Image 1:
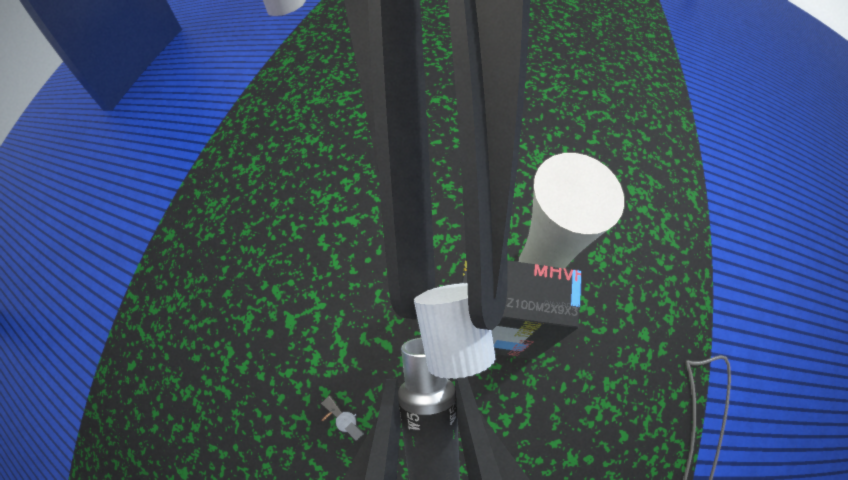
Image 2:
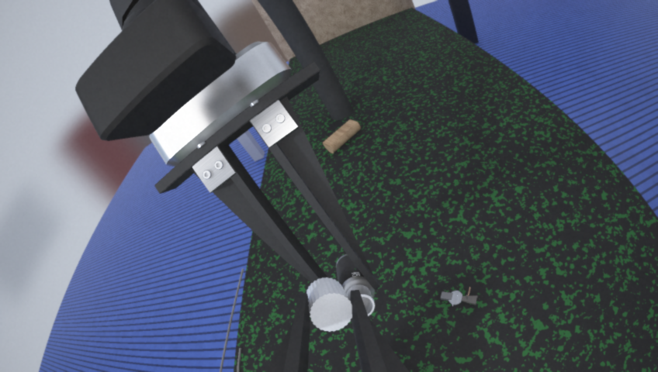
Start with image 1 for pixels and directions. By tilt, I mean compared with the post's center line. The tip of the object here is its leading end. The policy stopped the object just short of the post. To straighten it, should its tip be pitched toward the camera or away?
Its tip should be pitched away from the camera.
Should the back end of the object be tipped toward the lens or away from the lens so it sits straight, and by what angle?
Toward the lens, 4°
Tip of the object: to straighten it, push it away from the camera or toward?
Away
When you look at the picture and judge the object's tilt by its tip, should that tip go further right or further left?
The tip should go further left.
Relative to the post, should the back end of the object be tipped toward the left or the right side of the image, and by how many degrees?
Toward the right side, 7 degrees
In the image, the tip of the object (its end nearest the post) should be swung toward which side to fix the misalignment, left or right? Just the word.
left
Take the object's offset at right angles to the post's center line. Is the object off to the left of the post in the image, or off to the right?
It's off to the right.
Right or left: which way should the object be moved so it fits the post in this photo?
left
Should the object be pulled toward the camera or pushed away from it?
pushed
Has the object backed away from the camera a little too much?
No
